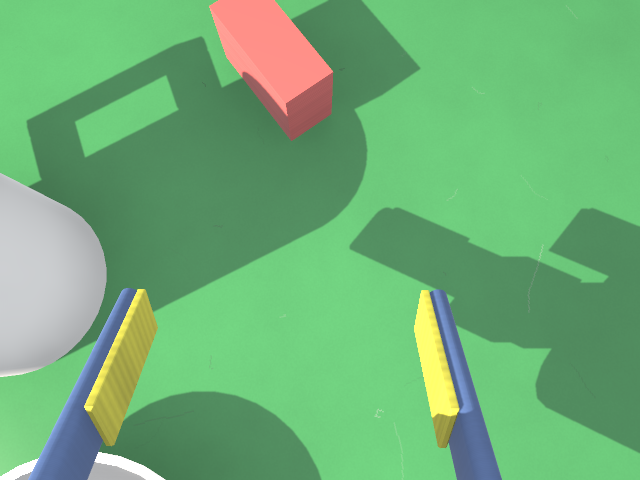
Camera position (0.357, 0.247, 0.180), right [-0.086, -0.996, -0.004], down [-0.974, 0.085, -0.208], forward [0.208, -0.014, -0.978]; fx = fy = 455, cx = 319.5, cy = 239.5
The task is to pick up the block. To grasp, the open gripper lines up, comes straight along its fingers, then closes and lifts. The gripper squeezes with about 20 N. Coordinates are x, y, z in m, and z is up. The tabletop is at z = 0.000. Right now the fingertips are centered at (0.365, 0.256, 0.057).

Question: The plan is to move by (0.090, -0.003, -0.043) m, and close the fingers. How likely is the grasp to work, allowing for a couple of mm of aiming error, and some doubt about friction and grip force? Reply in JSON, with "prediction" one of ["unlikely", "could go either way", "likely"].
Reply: {"prediction": "likely"}

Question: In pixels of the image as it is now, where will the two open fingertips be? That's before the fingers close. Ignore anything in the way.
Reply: (196, 88) and (373, 88)

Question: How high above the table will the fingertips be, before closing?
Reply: 0.014 m

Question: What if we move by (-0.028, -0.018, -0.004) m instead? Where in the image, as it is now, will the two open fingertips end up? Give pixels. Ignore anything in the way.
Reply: (226, 408) and (494, 410)

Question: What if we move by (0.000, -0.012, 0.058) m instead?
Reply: (89, 275) and (585, 277)

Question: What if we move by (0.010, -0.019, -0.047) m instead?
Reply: (247, 283) and (437, 284)

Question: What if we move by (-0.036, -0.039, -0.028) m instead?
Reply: (310, 419) and (538, 420)
